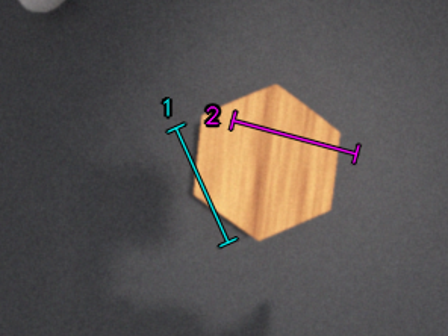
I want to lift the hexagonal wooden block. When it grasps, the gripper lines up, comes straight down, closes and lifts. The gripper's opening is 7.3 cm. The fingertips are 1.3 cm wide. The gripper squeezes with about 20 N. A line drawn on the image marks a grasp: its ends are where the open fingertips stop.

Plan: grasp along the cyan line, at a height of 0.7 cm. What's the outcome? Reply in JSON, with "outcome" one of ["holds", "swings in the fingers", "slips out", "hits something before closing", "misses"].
{"outcome": "slips out"}
